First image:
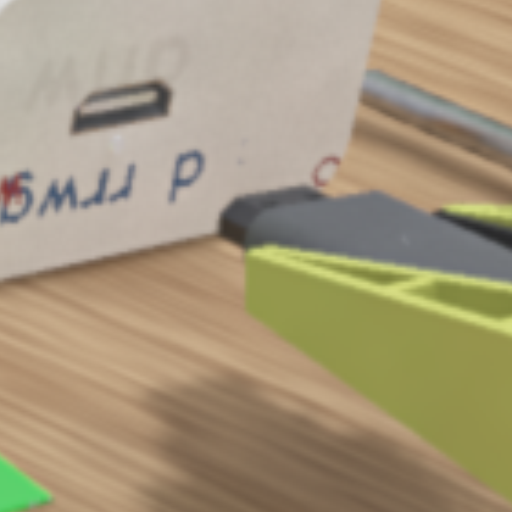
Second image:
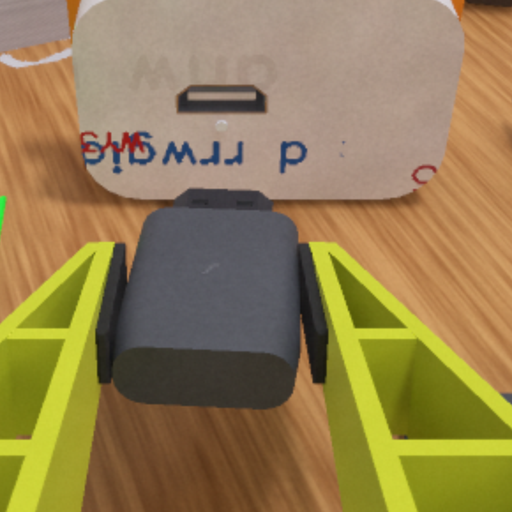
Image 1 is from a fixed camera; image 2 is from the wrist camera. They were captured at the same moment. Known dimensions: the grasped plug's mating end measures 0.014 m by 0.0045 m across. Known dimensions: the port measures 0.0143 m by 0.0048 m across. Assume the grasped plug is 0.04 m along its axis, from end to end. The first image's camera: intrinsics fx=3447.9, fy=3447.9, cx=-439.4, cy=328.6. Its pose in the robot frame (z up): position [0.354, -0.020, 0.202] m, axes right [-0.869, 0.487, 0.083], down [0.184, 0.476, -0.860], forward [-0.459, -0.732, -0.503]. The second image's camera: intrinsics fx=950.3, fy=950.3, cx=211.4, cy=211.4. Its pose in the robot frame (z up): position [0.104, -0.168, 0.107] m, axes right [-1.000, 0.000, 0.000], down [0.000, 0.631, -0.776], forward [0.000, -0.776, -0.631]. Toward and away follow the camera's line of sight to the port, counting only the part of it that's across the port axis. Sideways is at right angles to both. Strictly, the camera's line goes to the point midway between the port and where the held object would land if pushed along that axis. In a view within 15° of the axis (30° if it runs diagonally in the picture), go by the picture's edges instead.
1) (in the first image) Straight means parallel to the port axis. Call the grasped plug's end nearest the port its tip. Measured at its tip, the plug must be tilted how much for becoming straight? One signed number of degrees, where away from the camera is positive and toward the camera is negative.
-9°
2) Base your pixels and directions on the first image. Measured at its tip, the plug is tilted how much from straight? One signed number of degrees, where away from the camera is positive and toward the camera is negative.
+9°
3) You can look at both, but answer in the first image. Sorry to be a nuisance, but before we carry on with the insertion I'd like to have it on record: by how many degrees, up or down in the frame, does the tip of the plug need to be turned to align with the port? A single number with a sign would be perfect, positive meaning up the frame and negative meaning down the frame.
+6°
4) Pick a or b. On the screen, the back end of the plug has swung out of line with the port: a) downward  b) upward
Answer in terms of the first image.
b
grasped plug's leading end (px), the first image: (267, 208)
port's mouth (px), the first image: (122, 105)
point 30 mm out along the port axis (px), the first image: (283, 219)
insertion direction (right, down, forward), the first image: [-0.49, -0.48, 0.73]
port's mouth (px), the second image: (221, 99)
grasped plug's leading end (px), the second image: (223, 202)
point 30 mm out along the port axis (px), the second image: (223, 214)
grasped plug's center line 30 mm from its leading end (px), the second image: (209, 325)
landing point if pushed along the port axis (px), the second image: (222, 99)
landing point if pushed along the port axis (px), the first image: (123, 106)
